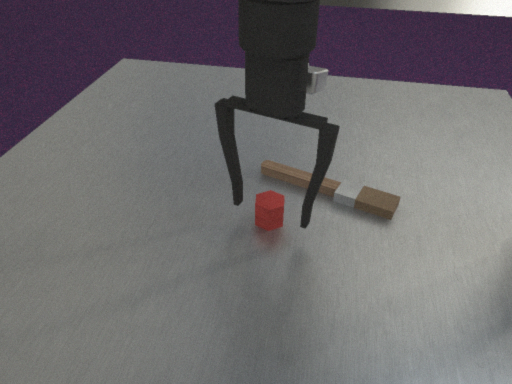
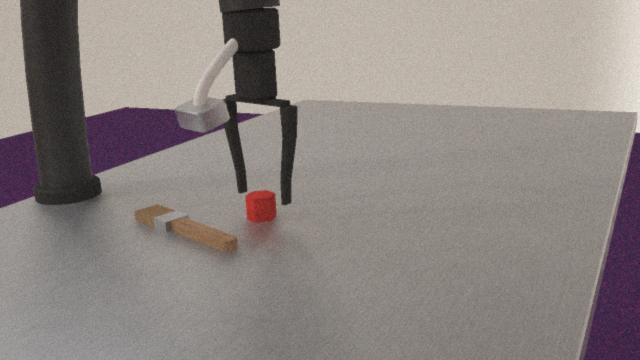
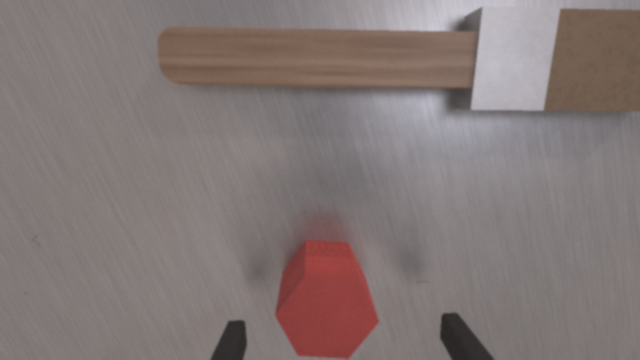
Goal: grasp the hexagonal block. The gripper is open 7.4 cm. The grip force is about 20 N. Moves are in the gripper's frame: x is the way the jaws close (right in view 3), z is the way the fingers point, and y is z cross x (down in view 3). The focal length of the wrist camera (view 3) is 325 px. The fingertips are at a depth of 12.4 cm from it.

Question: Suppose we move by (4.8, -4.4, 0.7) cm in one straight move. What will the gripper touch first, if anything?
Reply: The hexagonal block
